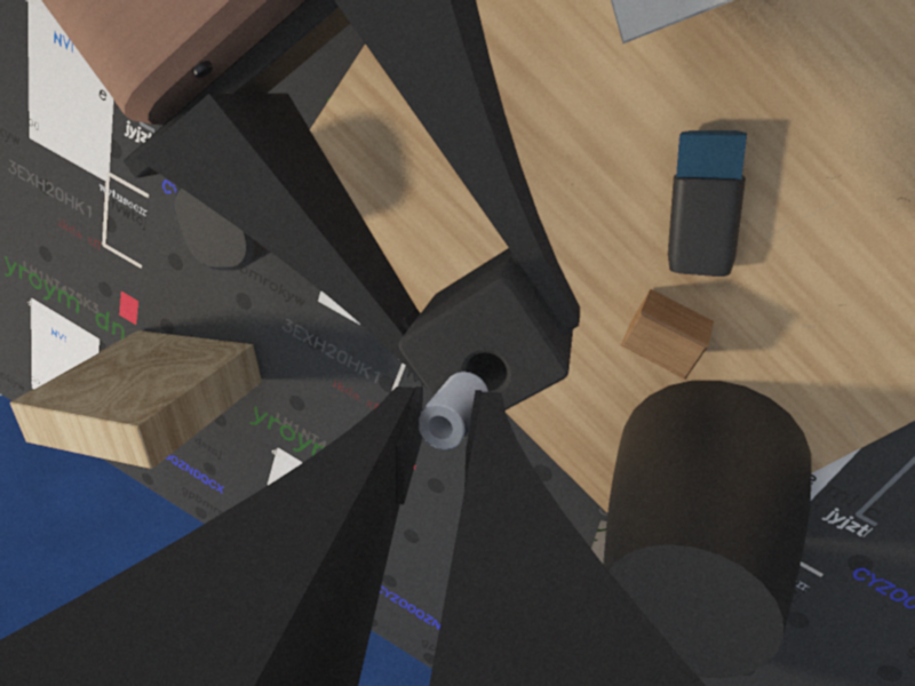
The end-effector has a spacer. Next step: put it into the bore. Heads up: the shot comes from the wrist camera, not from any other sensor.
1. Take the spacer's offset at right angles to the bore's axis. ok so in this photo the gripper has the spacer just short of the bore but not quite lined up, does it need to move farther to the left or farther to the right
farther to the right

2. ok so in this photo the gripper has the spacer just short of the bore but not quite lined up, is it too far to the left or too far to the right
too far to the left

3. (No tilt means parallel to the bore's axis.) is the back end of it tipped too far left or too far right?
left

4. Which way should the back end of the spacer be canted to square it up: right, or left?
It should be canted right.

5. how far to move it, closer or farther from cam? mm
farther, 1.3 mm
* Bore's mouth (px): (485, 373)
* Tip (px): (466, 393)
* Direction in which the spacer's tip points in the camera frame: [0.32, -0.33, 0.89]
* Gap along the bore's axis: 16.7 mm
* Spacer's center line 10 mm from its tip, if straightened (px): (458, 412)
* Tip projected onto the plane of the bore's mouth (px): (478, 365)
